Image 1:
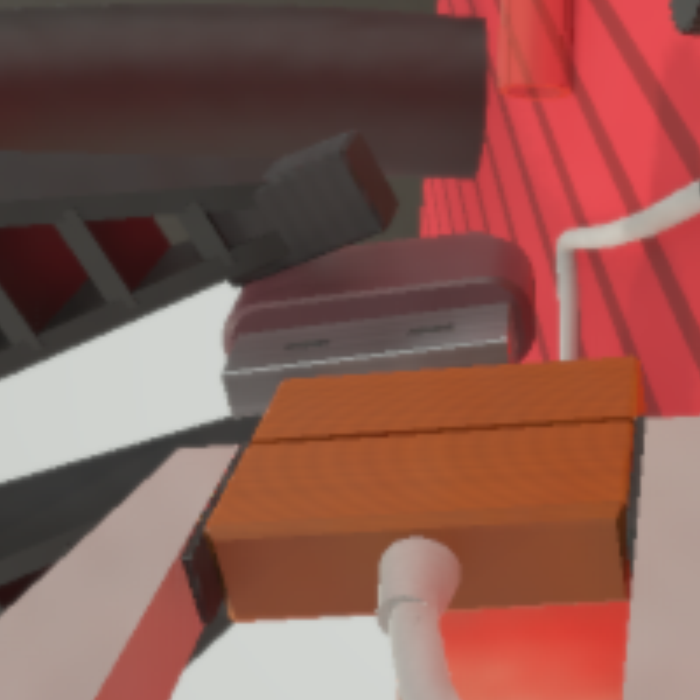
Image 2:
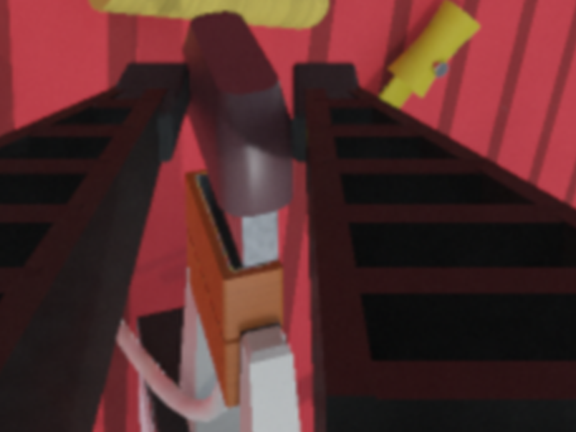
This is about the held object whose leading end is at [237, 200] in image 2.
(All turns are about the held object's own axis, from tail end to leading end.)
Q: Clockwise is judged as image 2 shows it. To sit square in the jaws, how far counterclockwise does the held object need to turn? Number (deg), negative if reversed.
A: -18

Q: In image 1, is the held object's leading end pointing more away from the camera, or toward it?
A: toward

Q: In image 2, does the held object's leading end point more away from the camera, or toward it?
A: away
